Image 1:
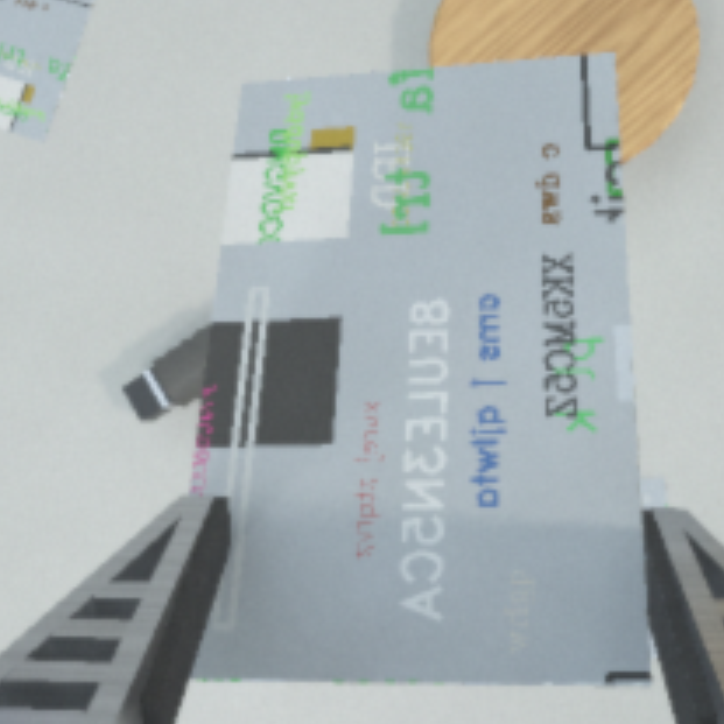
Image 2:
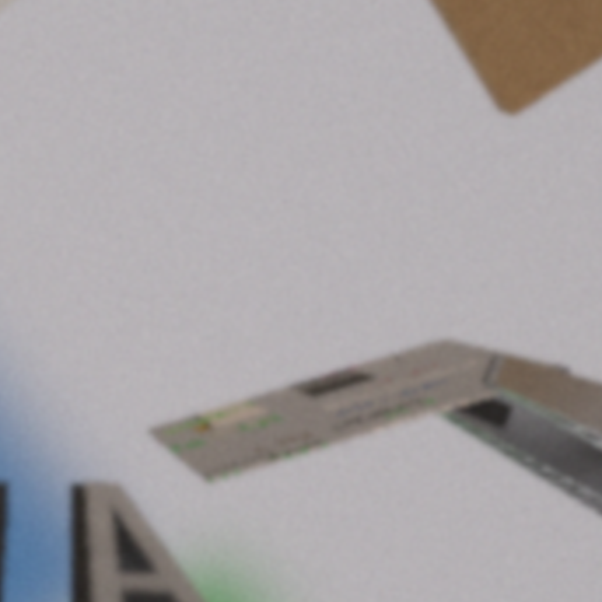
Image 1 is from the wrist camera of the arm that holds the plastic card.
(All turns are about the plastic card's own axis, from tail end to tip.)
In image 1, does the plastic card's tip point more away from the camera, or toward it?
Away
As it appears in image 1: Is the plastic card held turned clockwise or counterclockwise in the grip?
Counterclockwise
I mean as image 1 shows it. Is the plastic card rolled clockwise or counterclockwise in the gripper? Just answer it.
Counterclockwise
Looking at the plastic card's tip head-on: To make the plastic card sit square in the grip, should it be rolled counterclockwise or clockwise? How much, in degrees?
8.5° counterclockwise
